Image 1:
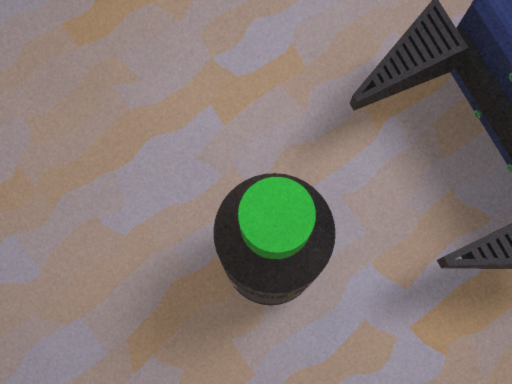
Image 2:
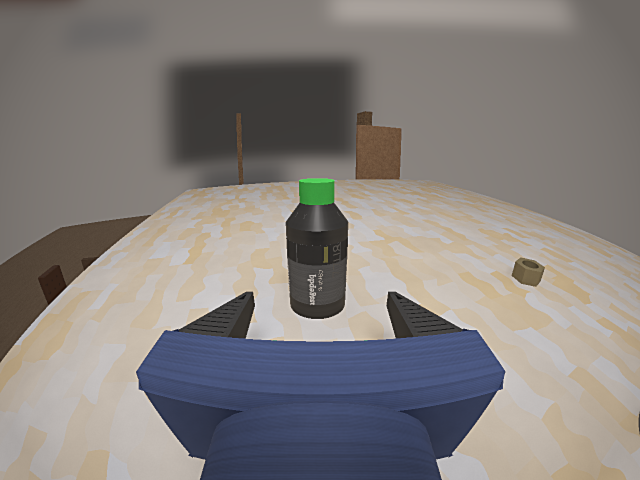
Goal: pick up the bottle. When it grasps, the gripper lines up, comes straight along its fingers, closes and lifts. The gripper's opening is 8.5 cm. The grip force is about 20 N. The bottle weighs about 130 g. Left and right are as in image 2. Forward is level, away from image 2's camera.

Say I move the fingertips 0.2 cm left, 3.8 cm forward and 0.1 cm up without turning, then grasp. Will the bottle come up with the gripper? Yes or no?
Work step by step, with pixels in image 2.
Open fingertips: (262, 270) and (373, 270)
Their height above the table: 4.9 cm
Way in: clear.
Between the pads: nothing. They close 0.4 cm short of it.
Answer: No

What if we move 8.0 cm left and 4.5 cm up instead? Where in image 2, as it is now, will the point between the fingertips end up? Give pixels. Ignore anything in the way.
(188, 231)
